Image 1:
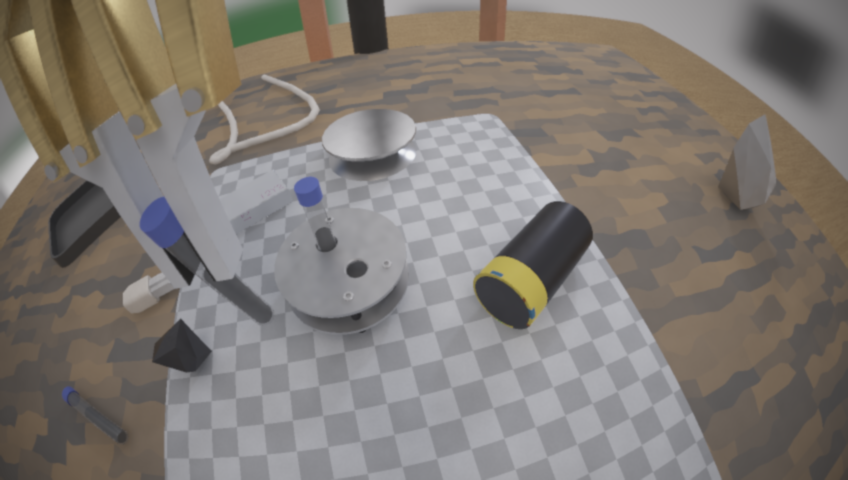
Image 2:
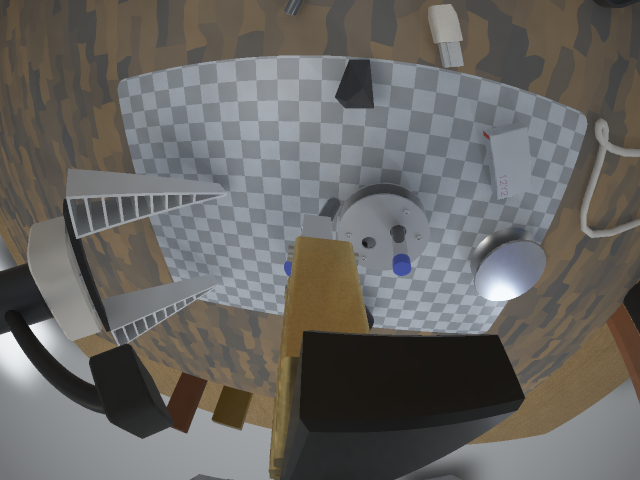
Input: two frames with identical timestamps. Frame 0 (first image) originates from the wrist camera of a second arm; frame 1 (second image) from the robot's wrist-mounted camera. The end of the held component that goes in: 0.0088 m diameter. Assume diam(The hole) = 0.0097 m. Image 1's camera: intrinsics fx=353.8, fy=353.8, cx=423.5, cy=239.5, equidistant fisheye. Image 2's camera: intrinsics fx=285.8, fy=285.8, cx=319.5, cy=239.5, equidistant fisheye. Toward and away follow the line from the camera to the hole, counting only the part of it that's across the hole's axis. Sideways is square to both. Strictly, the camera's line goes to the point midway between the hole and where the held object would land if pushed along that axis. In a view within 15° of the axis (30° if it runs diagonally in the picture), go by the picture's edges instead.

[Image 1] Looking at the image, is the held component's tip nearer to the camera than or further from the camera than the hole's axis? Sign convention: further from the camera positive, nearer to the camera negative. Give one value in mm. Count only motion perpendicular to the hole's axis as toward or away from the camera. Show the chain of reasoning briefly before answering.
Image 1: tip at [265, 316], hole at [356, 268]
Image 2: tip at [334, 202], hole at [368, 243]
Let g be the gap along the axis, d the offset away from image 1's camera, and s the offset to the right in image 1
s ≈ -42.3 mm
In image 1 it looks -7.2 mm out along the axis: 0.62 g + 0.76 d + 0.17 s = -7.2
In image 2 it looks -19.9 mm across the axis (right is positive): 0.97 d + 0.23 s = -19.9
Solving: g = 12.8 mm, d = -10.5 mm
Final answer: -10.5

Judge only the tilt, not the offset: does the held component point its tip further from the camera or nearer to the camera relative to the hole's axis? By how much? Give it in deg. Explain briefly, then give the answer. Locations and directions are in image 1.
Tip at [265, 316]
50 mm back along its center line: [185, 245]
If it were straight, that would be at [200, 224]
The difference has a component of 10.3 px nearer to the camera
At about 2.26 px/mm, that's 10.3 / 2.26 = 4.6 mm
Its back end leans asin(4.6 / 50) = 5° that way, so its tip points further from the camera
Final answer: Further, 5°

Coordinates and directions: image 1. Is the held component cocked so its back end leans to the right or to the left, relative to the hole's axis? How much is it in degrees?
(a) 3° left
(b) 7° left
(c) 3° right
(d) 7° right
b

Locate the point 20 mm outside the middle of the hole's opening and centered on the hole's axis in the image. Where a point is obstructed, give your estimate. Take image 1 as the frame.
[346, 237]

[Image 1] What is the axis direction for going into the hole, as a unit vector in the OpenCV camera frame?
[0.04, 0.66, 0.75]

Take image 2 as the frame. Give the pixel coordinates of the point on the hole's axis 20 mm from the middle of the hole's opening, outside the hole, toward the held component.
[368, 262]

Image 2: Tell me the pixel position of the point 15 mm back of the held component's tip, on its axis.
[328, 213]

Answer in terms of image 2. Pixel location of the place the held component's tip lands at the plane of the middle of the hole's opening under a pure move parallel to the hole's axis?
[337, 191]

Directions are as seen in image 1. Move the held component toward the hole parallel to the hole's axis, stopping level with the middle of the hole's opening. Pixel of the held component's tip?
[278, 331]
